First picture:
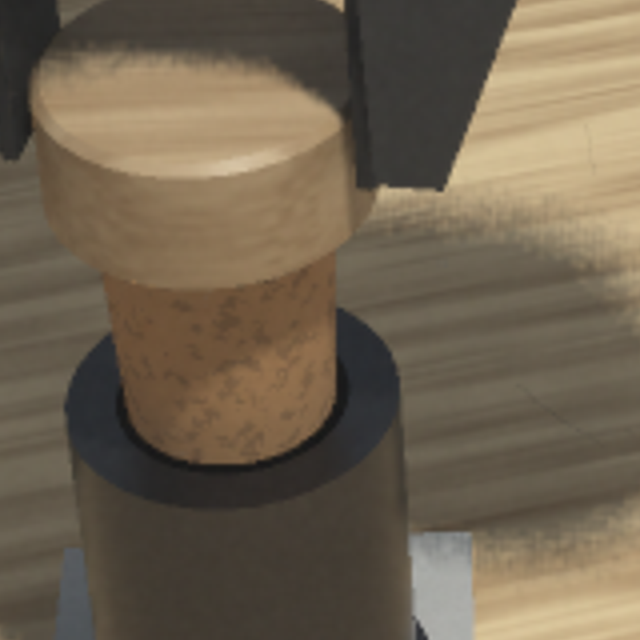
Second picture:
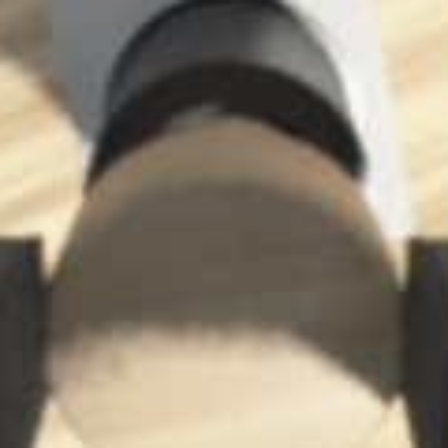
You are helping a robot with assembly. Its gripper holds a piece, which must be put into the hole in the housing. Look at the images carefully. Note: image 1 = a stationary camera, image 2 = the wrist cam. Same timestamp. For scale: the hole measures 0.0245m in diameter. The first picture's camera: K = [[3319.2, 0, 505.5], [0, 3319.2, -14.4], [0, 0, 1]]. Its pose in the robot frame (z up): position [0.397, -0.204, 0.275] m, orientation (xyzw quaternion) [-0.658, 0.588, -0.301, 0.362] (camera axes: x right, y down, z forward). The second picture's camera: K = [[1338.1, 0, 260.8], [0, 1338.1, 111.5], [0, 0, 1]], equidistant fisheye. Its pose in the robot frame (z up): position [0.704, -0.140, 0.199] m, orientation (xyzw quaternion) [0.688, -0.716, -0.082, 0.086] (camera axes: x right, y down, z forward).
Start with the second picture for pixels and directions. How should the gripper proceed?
It's lined up and straight, so guide it straight in.
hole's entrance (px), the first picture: (232, 394)
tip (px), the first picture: (231, 394)
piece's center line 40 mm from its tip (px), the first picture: (202, 83)
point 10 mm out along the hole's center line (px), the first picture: (225, 320)
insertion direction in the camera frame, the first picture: [0.03, 0.83, 0.56]
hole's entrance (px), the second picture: (228, 204)
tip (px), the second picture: (227, 206)
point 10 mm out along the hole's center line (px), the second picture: (227, 231)
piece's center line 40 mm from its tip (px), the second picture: (224, 339)
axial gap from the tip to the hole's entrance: 0.2 mm
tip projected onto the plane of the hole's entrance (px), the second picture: (227, 205)
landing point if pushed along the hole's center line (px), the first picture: (231, 395)

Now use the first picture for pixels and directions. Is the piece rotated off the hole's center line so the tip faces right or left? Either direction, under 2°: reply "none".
none
